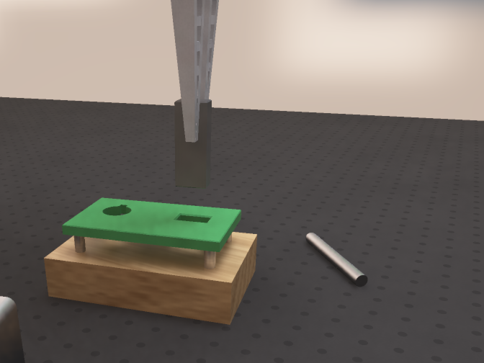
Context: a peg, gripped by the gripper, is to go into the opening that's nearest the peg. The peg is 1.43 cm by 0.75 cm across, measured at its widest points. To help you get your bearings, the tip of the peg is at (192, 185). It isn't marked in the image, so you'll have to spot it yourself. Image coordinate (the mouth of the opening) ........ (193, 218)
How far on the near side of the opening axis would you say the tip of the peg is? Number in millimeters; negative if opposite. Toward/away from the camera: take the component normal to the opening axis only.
0
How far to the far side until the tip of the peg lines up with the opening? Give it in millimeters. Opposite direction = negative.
0
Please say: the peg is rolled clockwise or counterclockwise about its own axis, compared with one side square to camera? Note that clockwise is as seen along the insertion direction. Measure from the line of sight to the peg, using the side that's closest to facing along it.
Clockwise
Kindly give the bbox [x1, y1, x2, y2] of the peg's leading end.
[176, 182, 209, 188]
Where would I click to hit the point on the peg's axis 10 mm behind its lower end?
(192, 163)
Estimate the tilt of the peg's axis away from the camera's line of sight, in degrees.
74°
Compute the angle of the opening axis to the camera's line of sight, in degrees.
70°
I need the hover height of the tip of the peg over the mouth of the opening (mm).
16 mm
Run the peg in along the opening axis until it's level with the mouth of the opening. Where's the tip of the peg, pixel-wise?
(192, 218)
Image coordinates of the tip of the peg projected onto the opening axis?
(193, 185)
